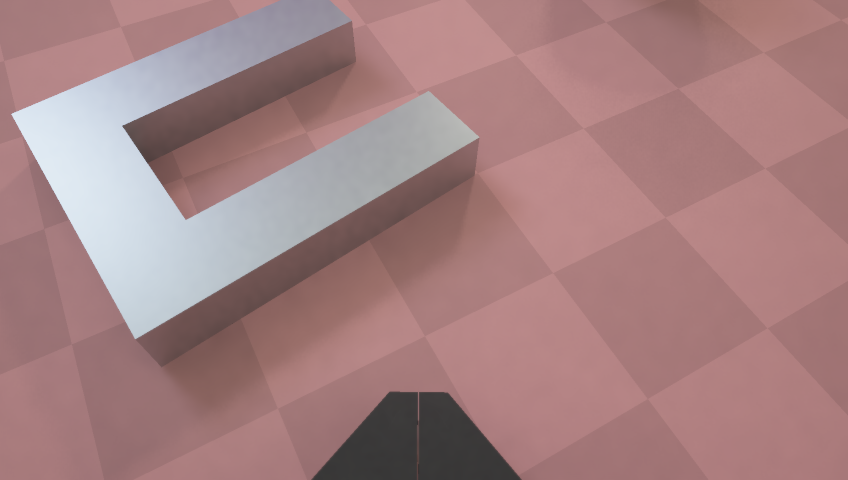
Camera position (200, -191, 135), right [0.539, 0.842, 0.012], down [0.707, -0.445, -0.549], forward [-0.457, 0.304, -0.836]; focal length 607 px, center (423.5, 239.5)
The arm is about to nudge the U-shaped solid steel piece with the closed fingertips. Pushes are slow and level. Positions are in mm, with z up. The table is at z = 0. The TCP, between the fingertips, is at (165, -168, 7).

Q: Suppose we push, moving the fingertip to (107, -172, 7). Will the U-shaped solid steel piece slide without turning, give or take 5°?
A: Yes.

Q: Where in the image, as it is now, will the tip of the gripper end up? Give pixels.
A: (284, 225)

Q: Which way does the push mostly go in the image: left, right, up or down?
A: up

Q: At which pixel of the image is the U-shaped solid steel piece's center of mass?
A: (230, 155)
